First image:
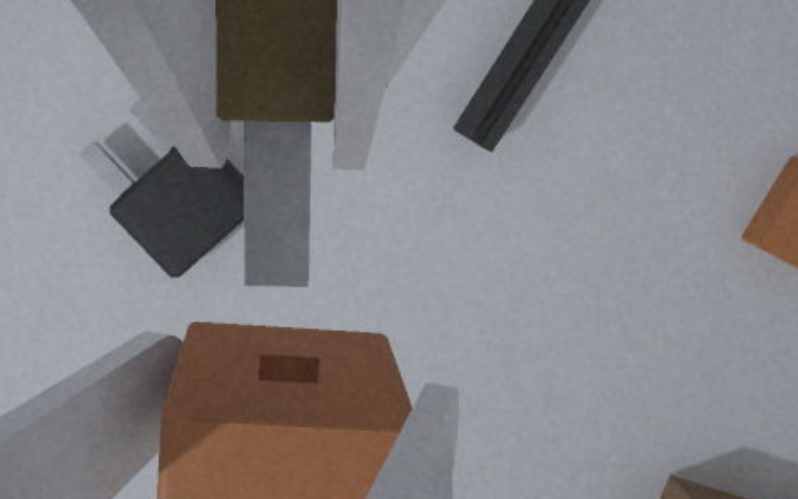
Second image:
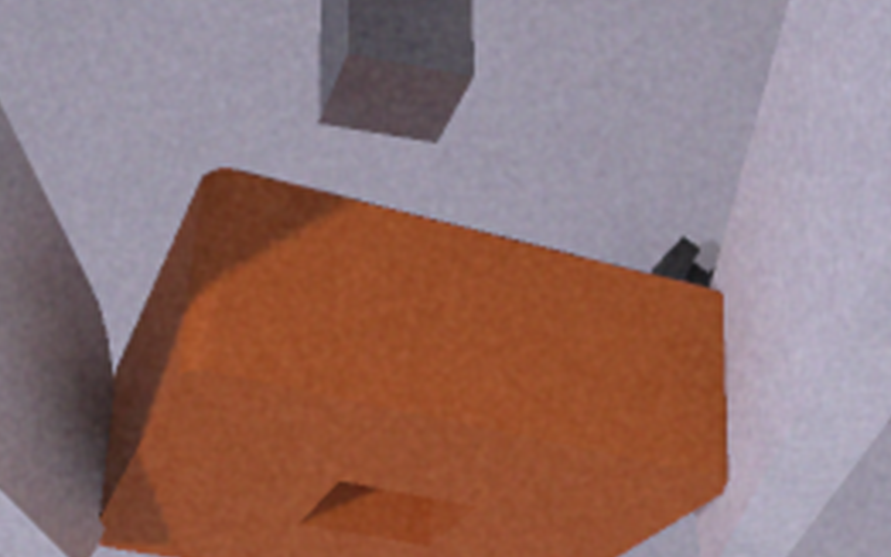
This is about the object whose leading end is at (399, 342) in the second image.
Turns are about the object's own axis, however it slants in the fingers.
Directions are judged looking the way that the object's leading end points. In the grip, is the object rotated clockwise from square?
Yes

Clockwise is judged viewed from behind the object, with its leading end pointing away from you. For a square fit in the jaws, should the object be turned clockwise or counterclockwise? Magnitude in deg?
Counterclockwise, 22 degrees

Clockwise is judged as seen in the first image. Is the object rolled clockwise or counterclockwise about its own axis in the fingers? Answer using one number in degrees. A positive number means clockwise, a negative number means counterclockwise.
-22

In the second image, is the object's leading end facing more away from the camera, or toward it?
Away

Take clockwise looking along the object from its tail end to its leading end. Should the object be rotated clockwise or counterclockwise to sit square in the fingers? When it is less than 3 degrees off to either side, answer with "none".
Counterclockwise
